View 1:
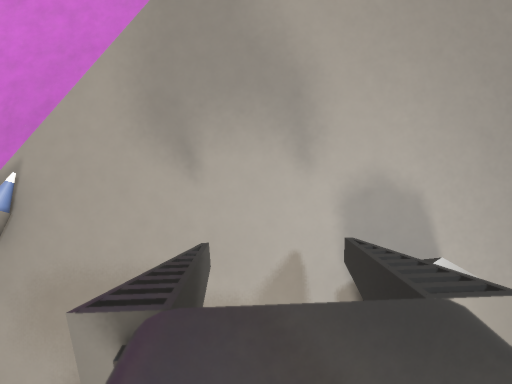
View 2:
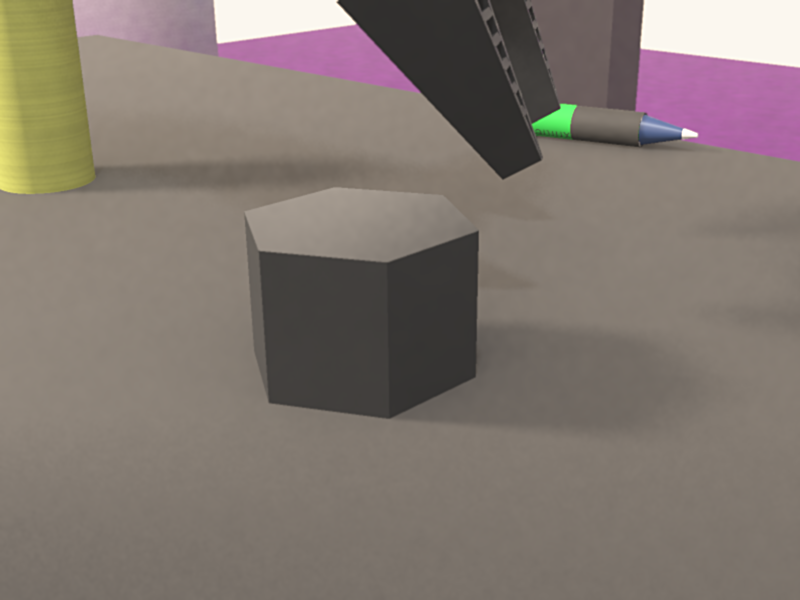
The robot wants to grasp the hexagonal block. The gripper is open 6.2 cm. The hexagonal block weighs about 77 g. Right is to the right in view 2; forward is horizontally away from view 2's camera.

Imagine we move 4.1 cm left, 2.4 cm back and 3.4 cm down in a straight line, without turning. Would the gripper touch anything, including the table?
Yes.
